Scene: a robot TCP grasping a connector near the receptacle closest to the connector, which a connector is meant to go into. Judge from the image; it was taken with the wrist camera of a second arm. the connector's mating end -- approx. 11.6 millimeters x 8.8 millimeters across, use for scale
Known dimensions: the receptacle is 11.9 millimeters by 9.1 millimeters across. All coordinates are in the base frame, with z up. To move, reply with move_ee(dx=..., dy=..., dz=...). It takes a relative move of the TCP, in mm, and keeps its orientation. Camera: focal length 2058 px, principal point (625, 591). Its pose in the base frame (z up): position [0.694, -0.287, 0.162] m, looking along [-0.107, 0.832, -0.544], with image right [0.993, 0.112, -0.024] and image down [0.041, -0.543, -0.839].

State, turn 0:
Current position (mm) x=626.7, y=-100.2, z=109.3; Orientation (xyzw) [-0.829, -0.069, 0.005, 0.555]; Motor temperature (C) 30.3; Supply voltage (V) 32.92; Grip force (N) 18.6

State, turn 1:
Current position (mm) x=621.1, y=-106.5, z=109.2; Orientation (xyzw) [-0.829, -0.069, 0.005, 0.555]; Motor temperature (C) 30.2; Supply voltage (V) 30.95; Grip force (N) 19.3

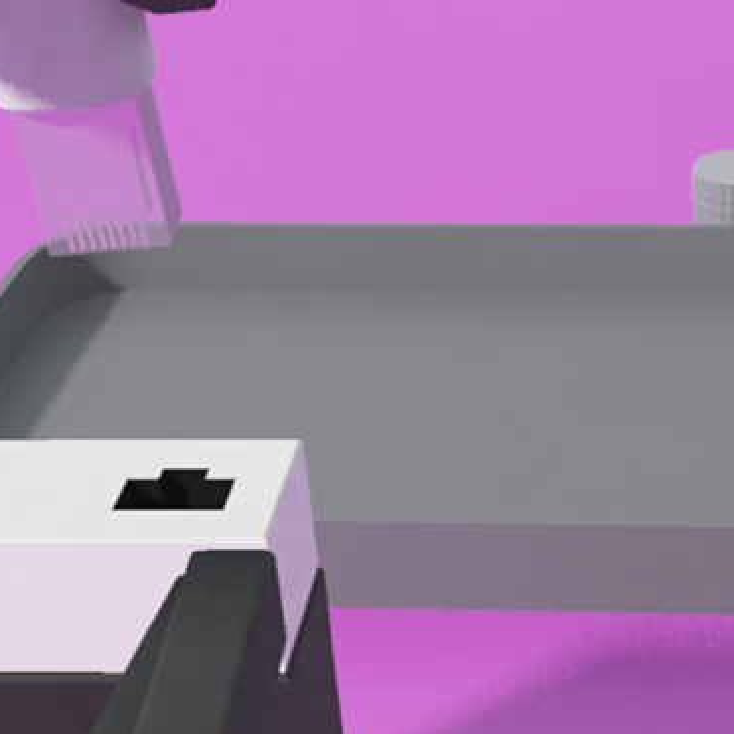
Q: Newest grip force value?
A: 19.3 N

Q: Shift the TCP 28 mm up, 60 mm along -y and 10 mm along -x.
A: move_ee(dx=-10.0, dy=-60.0, dz=28.0)

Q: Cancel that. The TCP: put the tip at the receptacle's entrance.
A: move_ee(dx=-0.2, dy=4.1, dz=-31.0)
